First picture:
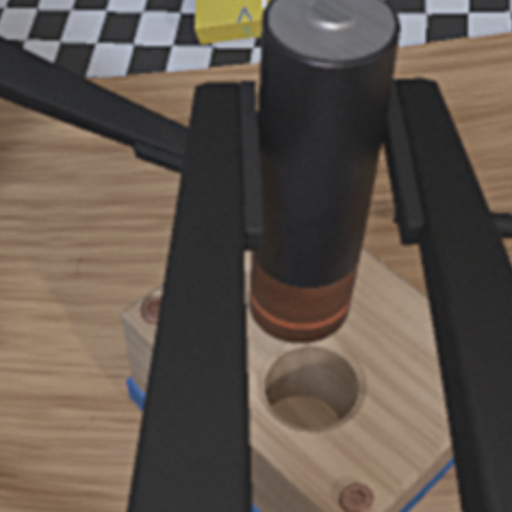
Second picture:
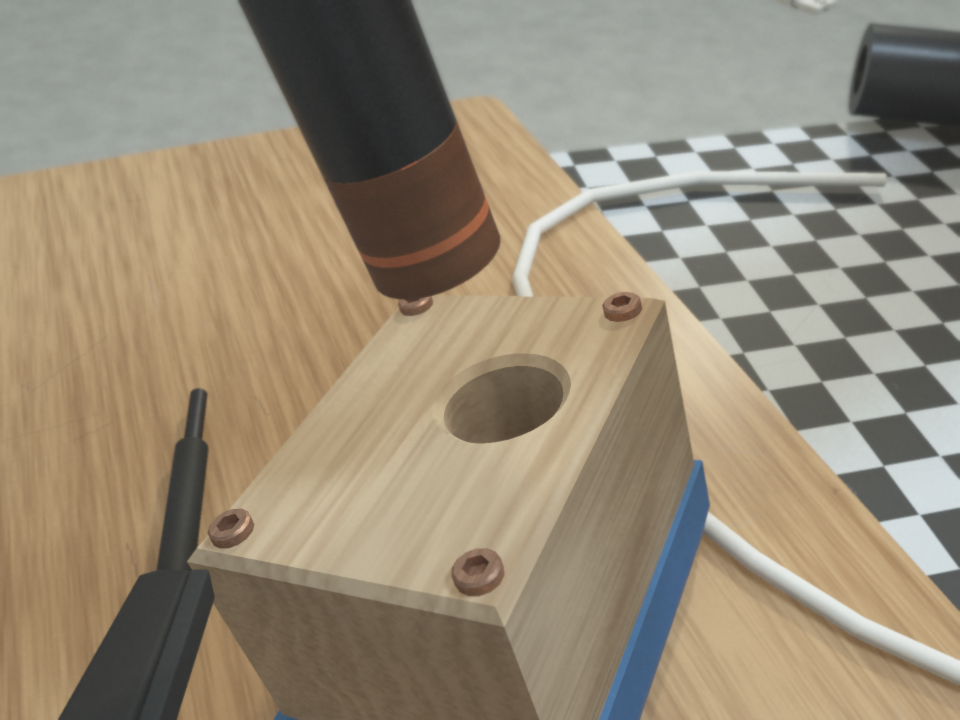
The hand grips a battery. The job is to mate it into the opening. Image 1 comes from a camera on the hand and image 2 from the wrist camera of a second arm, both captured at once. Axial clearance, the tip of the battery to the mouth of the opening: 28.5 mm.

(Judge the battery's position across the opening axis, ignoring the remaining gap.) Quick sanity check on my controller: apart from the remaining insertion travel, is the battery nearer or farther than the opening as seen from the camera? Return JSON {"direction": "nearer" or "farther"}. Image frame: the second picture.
{"direction": "nearer"}

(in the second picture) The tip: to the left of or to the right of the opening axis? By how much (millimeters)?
Left, 2.7 mm

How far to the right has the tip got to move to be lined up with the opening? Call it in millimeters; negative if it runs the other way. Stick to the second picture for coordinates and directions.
2.7

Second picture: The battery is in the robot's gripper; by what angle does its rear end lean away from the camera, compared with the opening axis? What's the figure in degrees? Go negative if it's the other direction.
-1
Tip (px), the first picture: x=299, y=303
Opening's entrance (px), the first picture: x=312, y=383
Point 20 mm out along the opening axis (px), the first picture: x=322, y=341
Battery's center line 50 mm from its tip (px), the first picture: x=323, y=103
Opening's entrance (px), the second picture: x=500, y=395
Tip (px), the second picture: x=437, y=261
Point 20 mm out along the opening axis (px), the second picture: x=466, y=289
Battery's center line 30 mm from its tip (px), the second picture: x=348, y=52
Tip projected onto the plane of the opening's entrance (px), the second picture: x=490, y=421
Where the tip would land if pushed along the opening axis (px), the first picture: x=288, y=368

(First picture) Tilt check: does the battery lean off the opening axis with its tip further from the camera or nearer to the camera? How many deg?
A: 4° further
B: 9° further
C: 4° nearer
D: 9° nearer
C
